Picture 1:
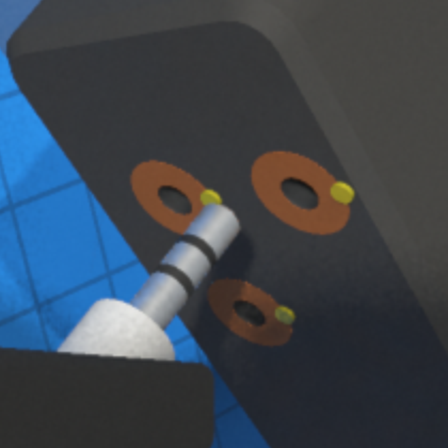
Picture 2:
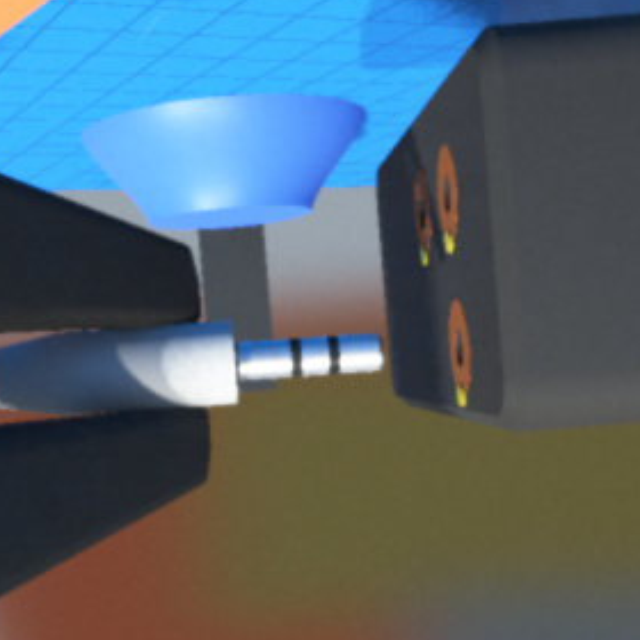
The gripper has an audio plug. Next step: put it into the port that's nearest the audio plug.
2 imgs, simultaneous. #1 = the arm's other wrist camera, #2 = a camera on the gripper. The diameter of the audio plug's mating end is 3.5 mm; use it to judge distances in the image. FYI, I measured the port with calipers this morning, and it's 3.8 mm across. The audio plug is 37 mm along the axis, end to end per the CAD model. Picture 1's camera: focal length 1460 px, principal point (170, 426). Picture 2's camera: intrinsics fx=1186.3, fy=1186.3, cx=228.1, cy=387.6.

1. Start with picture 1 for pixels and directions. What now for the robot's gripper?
Tilt the audio plug's back end 2.1° right, pivoting on its leading end. Shift the audio plug 4 mm right and 3 mm to the far side. Then push it straight in.
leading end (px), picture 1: (224, 215)
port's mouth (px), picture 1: (299, 193)
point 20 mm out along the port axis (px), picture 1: (185, 363)
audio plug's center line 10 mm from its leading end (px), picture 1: (159, 299)
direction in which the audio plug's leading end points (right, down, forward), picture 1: [0.52, -0.73, 0.44]
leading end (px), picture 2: (382, 351)
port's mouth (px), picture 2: (459, 347)
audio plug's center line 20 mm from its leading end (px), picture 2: (168, 366)
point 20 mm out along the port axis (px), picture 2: (255, 364)
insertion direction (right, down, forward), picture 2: [1.00, -0.08, 0.00]
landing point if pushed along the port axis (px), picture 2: (469, 344)
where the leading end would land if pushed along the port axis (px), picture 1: (271, 149)
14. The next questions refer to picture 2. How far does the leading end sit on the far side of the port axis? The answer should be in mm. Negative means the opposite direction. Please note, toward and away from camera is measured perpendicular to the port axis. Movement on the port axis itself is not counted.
-5
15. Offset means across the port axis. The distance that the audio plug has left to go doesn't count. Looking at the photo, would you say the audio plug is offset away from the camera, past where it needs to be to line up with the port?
No
